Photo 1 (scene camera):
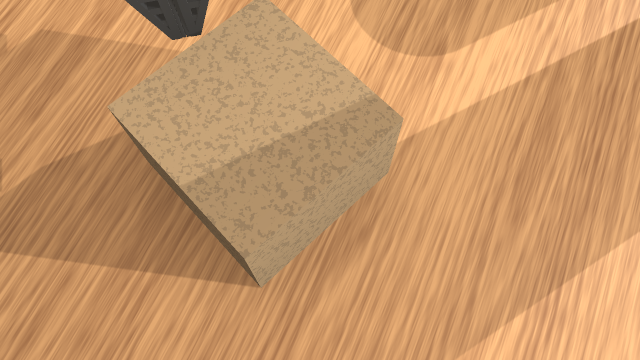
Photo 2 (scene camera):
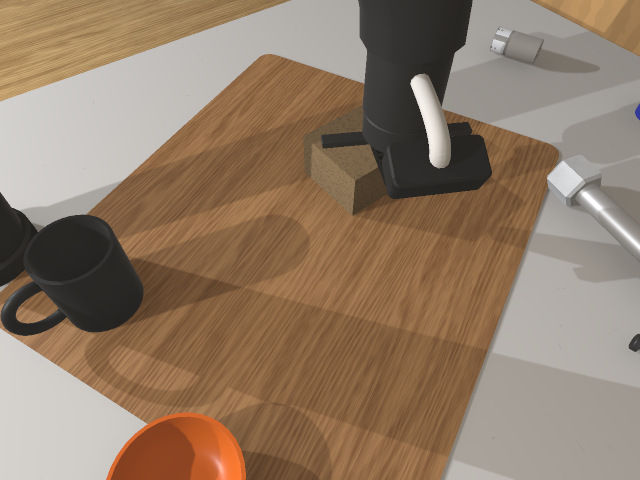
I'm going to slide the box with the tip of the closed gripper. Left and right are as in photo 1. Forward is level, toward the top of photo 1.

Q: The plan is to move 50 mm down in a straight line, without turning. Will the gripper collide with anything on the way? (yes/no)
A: yes
